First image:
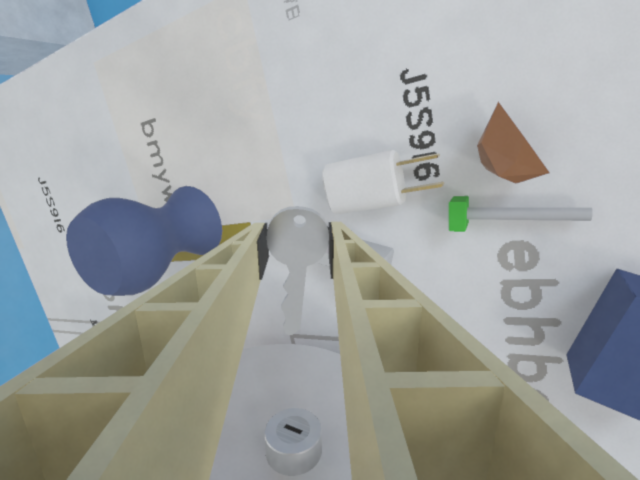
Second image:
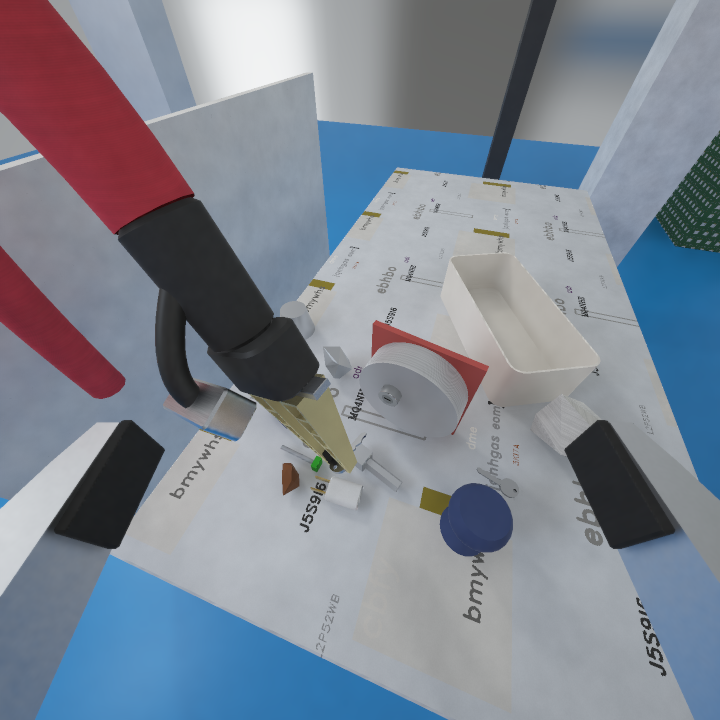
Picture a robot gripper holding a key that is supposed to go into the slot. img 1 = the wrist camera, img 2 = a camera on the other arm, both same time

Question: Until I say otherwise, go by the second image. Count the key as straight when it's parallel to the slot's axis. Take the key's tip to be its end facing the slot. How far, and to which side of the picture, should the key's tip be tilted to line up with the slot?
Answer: 7° to the left
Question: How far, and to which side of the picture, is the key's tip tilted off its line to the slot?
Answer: 7° to the right
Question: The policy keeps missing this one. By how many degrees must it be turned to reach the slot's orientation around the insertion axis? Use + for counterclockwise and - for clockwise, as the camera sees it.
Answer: -27°
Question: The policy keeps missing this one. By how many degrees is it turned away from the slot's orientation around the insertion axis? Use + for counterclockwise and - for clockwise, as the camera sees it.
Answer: 27°
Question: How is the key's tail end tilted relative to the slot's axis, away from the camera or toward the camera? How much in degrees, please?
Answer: away, 2 degrees
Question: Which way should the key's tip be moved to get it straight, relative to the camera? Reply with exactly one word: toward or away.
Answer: away
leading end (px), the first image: (289, 333)
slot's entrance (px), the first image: (293, 429)
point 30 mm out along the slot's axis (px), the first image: (290, 367)
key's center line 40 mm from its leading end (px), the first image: (298, 230)
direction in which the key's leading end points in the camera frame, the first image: [-0.11, 0.92, 0.38]
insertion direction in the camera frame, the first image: [0.01, 0.94, 0.33]
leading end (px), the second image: (365, 433)
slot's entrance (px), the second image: (387, 399)
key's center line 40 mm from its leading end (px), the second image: (338, 465)
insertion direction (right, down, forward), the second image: [0.52, -0.65, 0.56]
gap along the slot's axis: 45 mm
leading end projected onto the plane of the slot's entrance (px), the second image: (387, 399)
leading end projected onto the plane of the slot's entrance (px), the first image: (293, 429)
